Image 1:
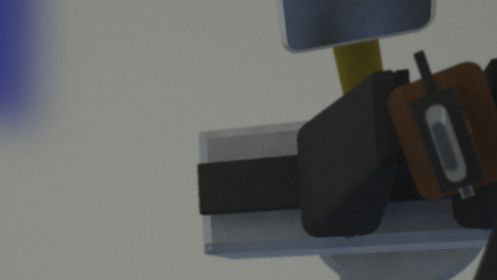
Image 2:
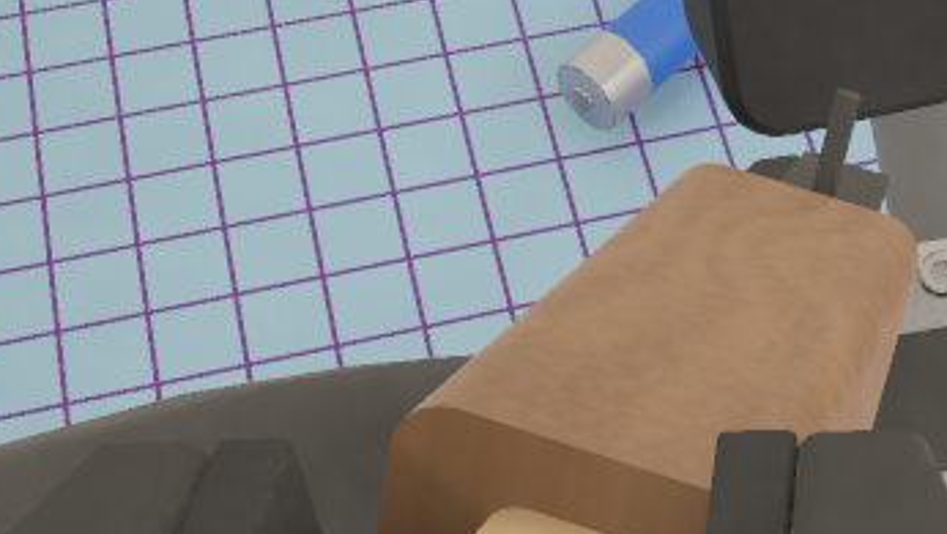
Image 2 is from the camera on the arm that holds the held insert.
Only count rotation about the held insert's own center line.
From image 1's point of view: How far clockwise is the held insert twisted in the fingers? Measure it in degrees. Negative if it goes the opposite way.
-16
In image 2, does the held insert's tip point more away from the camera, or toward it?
Away
